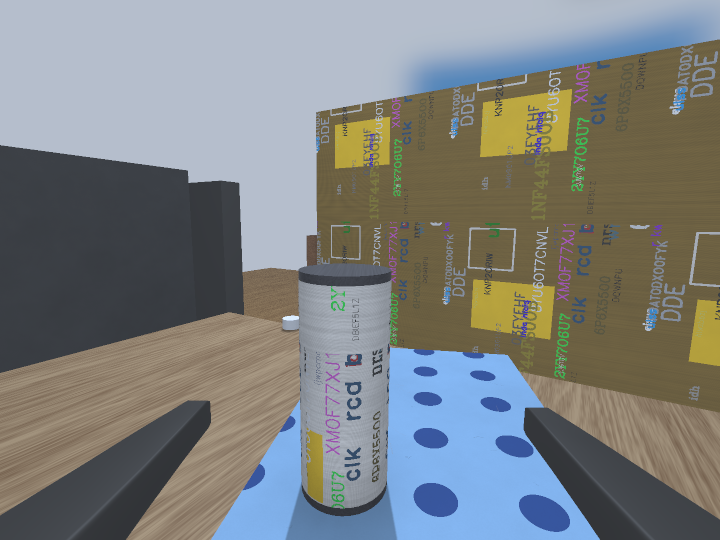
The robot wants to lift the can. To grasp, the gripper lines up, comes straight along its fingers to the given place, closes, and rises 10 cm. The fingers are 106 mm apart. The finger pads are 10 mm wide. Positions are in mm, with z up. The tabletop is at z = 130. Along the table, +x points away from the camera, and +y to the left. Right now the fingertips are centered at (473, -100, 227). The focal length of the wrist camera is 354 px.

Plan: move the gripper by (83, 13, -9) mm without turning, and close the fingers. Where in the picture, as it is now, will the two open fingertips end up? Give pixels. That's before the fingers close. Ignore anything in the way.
(249, 348) and (434, 352)

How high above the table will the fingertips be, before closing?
88 mm

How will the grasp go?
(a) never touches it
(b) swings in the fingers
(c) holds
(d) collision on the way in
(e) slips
c
